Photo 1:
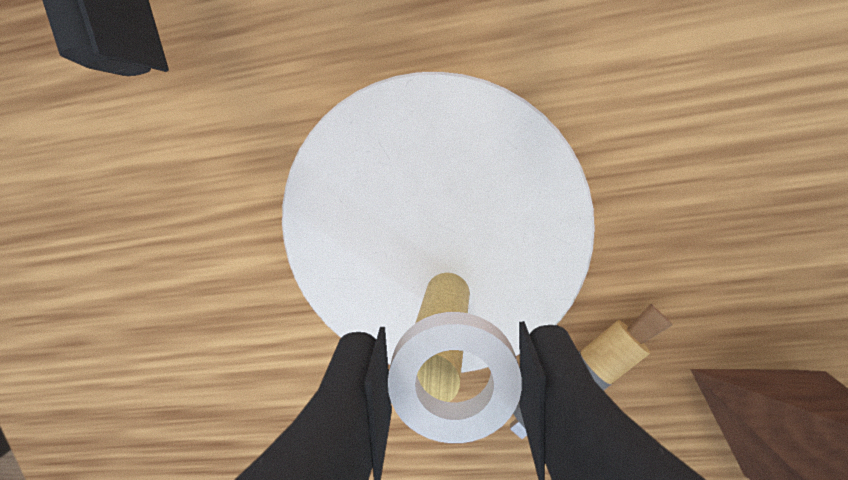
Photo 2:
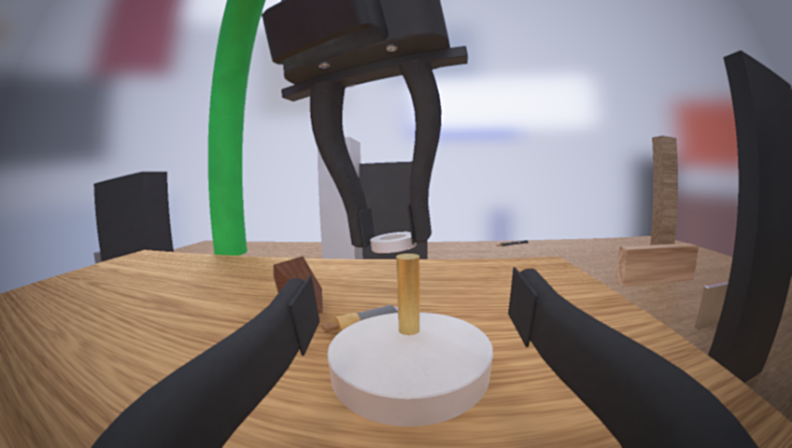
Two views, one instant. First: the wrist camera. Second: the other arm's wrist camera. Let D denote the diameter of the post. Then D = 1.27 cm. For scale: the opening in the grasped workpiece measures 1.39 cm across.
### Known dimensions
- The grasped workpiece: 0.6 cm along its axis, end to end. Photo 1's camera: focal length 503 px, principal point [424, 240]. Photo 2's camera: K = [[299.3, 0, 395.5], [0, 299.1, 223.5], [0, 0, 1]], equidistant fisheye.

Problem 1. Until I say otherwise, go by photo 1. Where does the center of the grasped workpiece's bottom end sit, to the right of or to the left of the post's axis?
right
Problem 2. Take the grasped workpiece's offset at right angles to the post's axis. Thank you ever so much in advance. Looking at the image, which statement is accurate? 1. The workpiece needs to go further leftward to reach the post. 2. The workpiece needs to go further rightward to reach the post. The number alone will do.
1
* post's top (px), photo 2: [407, 256]
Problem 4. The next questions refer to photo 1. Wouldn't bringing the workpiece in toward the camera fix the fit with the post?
No
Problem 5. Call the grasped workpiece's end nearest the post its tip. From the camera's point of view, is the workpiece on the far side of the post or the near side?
The near side
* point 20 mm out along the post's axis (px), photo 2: [407, 220]
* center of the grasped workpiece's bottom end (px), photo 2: [394, 247]
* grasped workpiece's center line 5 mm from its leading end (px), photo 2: [392, 237]
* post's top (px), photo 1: [428, 380]
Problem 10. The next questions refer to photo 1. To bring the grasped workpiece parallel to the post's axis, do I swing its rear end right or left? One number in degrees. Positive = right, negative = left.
-5.2
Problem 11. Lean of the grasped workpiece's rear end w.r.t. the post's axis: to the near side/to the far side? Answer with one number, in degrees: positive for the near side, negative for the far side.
3.1
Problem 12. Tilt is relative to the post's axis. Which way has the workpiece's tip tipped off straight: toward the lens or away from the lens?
Away from the lens, by 3.1°.
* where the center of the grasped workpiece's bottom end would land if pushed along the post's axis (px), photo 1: [456, 352]
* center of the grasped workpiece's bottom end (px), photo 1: [453, 369]
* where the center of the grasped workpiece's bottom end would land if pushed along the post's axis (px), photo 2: [394, 259]
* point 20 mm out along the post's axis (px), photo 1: [414, 448]
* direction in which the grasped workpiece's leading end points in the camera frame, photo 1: [0.03, -0.26, 0.96]
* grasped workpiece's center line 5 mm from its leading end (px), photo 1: [454, 384]
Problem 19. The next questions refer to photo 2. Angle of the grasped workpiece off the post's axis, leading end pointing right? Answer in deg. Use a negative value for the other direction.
6.0
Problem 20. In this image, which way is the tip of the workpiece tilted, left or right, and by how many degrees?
Right, 6.0 degrees
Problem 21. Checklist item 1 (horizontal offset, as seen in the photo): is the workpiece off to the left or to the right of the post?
Left
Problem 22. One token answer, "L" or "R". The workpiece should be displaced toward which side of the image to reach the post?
R
